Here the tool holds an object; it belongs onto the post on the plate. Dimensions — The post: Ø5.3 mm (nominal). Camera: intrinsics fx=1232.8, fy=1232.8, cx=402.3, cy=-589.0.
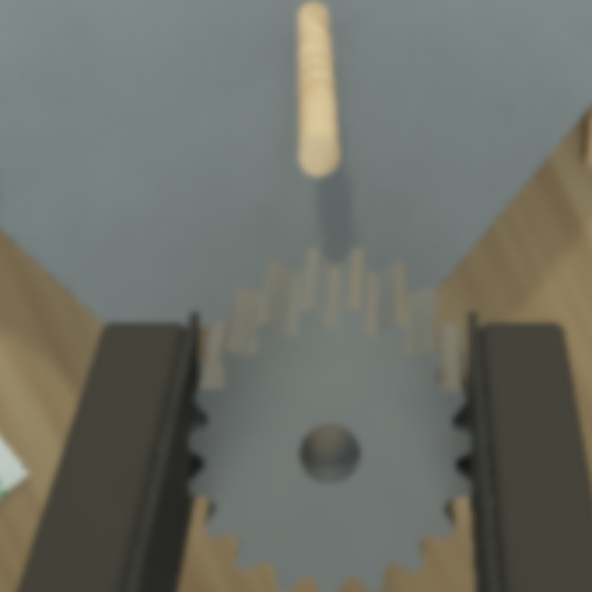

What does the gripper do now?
Swing the object's back end 5° to the right and 3° nearer to the camera, pivoting on its leading end. Shift the object 1.9 mm nearer to the camera. Then slide it straight on.
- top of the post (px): (319, 155)
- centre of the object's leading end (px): (335, 382)
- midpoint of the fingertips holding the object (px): (334, 393)
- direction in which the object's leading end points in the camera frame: [0.00, 0.00, 1.00]
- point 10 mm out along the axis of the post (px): (321, 198)
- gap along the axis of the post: 39.0 mm
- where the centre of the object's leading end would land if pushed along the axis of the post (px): (323, 169)
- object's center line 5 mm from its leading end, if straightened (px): (336, 420)
